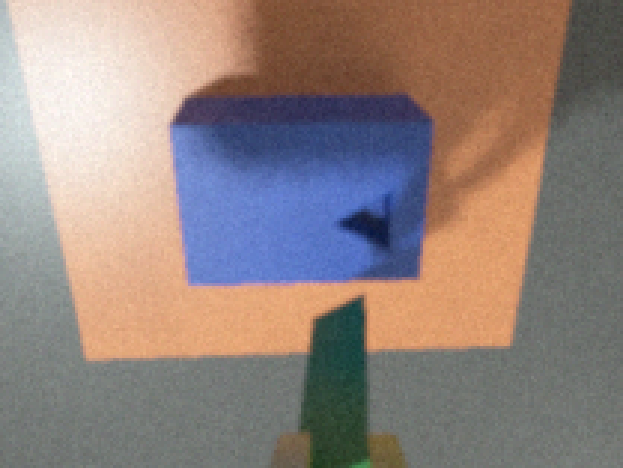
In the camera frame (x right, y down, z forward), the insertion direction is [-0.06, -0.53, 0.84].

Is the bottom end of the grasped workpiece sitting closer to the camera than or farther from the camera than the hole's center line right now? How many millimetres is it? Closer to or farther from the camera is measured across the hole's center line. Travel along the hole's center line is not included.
Farther, 16.5 mm
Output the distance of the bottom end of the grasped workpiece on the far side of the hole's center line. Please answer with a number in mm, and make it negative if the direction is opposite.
16.5
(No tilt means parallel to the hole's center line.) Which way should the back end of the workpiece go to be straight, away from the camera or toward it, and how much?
Away from the camera, 2 degrees.
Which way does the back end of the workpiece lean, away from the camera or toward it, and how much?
Toward the camera, 2 degrees.
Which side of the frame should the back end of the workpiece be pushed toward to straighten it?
Right
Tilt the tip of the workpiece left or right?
Left
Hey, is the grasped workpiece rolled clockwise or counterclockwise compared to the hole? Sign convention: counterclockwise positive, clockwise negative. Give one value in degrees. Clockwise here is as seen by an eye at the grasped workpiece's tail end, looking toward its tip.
0
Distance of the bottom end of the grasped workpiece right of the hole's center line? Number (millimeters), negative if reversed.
-11.9
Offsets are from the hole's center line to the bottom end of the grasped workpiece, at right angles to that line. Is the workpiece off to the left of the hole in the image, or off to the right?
It's off to the left.
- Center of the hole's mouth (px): (372, 223)
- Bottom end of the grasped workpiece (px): (347, 318)
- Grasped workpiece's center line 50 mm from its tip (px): (342, 455)
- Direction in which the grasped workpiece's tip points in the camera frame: [0.05, -0.53, 0.85]
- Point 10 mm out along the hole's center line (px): (378, 238)
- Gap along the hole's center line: 11.2 mm
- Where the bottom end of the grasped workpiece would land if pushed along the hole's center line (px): (342, 297)
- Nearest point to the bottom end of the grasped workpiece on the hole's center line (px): (379, 240)
